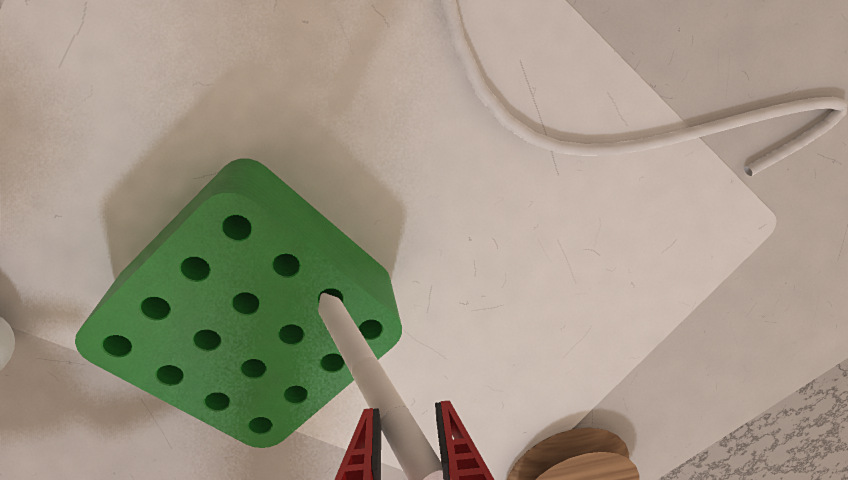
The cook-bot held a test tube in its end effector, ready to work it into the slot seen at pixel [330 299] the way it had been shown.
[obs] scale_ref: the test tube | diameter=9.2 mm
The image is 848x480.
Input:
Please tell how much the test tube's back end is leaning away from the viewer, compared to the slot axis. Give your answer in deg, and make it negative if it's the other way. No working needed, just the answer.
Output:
1
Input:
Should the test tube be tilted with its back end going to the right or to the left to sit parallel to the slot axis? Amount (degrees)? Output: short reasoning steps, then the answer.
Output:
Tip at (323, 295)
50 mm back along its center line: (372, 381)
If it were straight, that would be at (323, 387)
The difference has a component of 49.4 px to the right
At about 3.37 px/mm, that's 49.4 / 3.37 = 14.7 mm
Its back end leans asin(14.7 / 50) = 17° that way, so its tip points to the left
Answer: 17 degrees left
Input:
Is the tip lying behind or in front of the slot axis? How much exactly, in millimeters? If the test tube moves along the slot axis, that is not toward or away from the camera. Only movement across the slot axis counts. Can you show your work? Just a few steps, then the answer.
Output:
Tip at (323, 295), slot at (330, 299)
Gap along the axis ≈ 15.3 mm
Pushed straight in, it lands at (323, 275)
Its miss has a component of 24.1 px toward the viewer
Scale that way ≈ 2.04 px/mm
Offset = 24.1 / 2.04 = 11.8 mm
Answer: 11.8 mm in front
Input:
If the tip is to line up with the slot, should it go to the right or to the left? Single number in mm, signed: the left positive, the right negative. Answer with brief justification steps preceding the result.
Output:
Tip at (323, 295), slot at (330, 299)
Gap along the axis ≈ 15.3 mm
Pushed straight in, it lands at (323, 275)
Its miss has a component of 6.9 px to the left
Scale that way ≈ 2.43 px/mm
Offset = 6.9 / 2.43 = 2.8 mm
Answer: -2.8
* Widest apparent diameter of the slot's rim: 25 px
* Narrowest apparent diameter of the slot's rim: 21 px
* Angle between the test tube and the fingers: 24 degrees
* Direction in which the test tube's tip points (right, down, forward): [-0.46, -0.43, 0.78]
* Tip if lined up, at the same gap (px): (331, 320)
